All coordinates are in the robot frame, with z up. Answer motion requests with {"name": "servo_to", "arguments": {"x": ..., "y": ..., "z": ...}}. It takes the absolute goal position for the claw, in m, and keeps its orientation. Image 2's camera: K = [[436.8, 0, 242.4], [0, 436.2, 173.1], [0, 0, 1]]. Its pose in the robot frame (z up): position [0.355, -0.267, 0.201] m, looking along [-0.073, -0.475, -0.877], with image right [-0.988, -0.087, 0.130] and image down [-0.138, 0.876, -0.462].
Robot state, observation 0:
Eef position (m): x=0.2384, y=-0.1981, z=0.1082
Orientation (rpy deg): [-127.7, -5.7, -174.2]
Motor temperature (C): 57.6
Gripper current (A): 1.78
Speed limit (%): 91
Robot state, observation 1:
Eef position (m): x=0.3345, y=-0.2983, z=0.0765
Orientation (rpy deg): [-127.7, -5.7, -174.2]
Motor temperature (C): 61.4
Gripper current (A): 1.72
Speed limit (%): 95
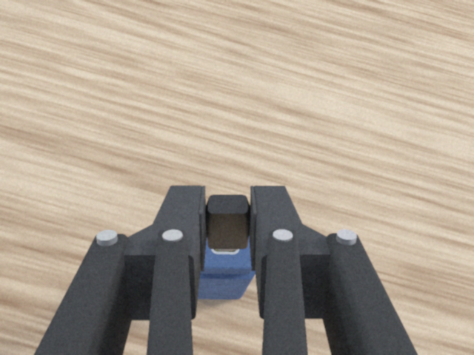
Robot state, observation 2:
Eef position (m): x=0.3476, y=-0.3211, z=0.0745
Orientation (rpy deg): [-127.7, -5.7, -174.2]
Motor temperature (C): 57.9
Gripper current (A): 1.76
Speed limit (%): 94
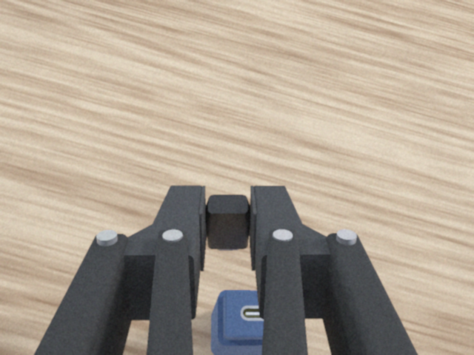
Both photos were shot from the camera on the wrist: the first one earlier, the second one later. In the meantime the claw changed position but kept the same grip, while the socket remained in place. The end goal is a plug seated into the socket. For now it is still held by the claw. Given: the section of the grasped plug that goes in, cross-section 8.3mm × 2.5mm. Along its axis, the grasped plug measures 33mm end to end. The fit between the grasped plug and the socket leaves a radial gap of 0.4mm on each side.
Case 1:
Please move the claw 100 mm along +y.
{"name": "servo_to", "arguments": {"x": 0.3476, "y": -0.2211, "z": 0.0745}}
